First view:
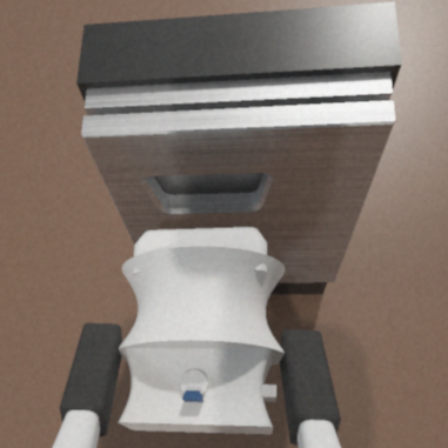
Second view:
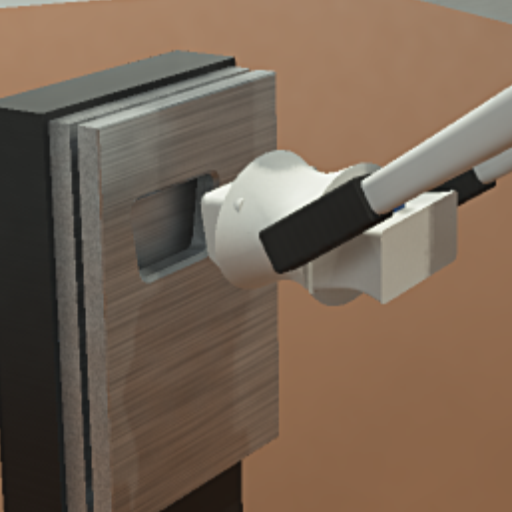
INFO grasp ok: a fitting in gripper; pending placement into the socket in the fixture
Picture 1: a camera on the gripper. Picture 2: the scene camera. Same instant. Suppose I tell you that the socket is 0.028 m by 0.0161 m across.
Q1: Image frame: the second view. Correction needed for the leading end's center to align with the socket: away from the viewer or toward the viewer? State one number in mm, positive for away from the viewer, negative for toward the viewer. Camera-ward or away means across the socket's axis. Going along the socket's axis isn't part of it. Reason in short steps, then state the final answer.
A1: The second view: leading end at (237,214), socket at (177,226)
The first view: leading end at (203,242), socket at (207,195)
Let g be the gap along the axis, d the offset away from the second view's camera, and s the offset downward in the second view
s ≈ -4.4 mm
In the second view it looks 11.0 mm out along the axis: 0.82 g + 0.57 d = 11.0
In the first view it looks -0.8 mm across the axis (right is positive): 0.97 d - 0.25 s = -0.8
Solving: g = 14.8 mm, d = -2.0 mm
=> 2.0

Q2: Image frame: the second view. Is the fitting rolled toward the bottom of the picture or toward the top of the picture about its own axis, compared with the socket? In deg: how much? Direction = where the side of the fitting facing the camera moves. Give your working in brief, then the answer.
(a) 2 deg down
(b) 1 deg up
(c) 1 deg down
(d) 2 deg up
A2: Across its leading end, its midline runs from (236,180) to (238,248)
Matched to the socket, that would run from (237,179) to (238,248)
So it's rolled about 2° toward the bottom of the picture
=> a
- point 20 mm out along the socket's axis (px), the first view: (205,272)
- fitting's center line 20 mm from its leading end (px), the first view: (200,329)
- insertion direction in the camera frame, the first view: [0.05, -0.94, 0.34]
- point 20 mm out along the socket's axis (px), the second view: (261,241)
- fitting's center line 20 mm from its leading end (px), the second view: (325,229)
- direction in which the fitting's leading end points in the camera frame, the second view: [-0.84, -0.15, 0.52]
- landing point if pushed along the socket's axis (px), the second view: (175,203)
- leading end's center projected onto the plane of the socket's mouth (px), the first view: (204,184)
